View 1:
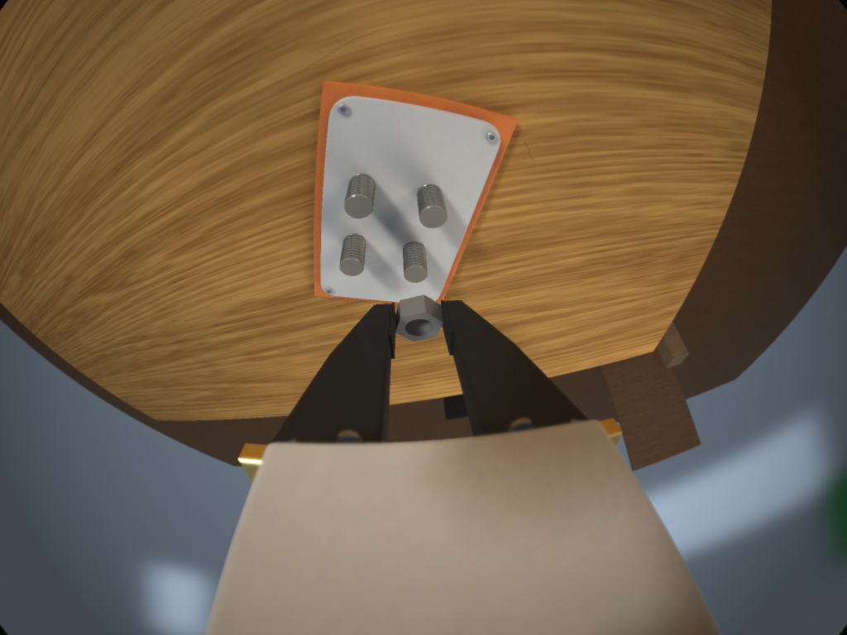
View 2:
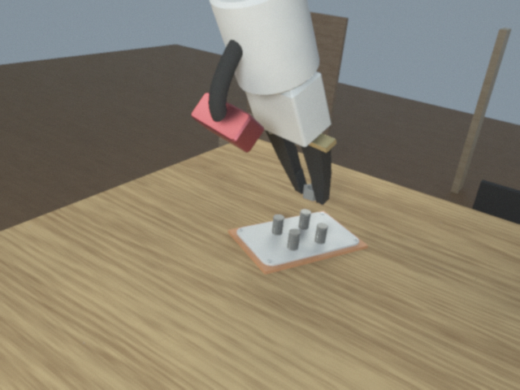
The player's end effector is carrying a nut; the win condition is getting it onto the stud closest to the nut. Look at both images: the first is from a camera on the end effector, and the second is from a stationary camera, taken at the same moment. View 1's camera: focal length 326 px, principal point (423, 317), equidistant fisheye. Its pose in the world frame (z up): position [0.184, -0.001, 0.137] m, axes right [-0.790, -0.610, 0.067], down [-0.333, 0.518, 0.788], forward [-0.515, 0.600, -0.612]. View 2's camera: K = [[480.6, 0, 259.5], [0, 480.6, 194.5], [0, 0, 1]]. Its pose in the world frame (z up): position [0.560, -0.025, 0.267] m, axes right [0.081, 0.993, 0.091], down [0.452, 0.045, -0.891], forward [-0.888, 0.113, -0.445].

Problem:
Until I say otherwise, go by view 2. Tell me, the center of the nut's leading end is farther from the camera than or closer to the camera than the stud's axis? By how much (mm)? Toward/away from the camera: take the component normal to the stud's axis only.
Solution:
farther, 5.0 mm
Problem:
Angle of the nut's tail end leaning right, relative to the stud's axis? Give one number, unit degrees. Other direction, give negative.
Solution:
0
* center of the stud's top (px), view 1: (415, 275)
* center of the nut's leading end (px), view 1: (417, 309)
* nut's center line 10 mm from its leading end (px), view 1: (419, 327)
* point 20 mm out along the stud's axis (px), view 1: (418, 307)
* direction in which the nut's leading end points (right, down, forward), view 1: [-0.07, -0.79, 0.61]
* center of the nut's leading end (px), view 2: (311, 196)
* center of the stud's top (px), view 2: (305, 211)
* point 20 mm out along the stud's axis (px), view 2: (308, 195)
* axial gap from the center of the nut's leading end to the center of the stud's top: 16.4 mm
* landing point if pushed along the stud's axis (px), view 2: (309, 210)
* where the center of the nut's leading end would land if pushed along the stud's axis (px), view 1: (416, 284)
